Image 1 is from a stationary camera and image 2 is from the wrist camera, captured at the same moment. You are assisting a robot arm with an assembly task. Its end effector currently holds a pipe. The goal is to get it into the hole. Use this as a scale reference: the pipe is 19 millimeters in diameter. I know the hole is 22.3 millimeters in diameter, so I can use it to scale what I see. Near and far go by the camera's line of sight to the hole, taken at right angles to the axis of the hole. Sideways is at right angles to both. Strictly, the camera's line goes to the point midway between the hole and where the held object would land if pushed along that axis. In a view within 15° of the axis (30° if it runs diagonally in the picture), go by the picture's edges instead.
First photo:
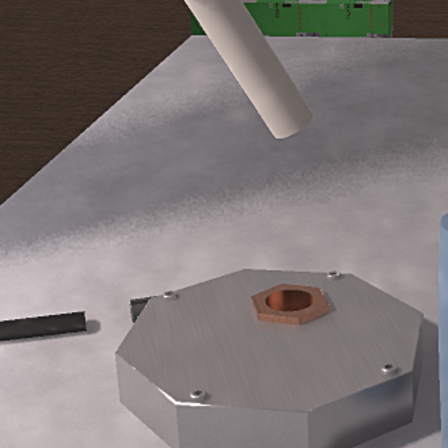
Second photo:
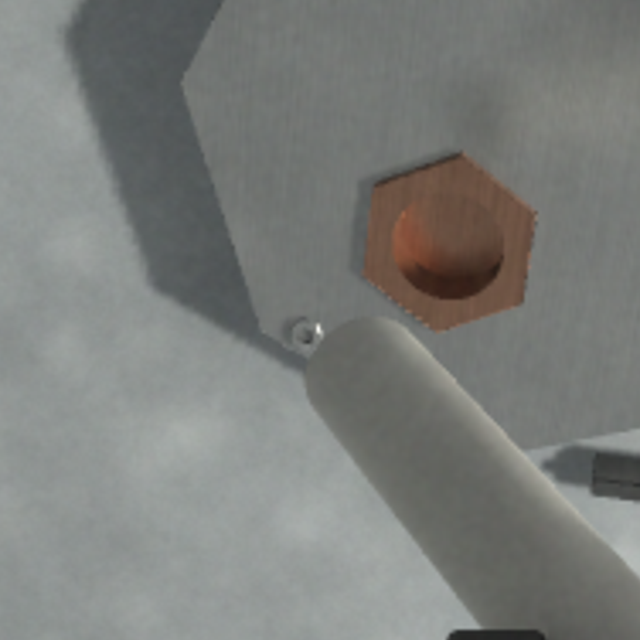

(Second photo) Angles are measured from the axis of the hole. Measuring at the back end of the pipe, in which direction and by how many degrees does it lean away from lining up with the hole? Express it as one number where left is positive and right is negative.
-29°
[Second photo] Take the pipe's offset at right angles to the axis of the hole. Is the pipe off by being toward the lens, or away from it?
Toward the lens, 3.7 mm.
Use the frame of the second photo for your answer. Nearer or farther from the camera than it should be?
nearer
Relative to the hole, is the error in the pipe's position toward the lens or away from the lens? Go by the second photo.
Toward the lens
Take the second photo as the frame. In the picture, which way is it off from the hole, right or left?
left
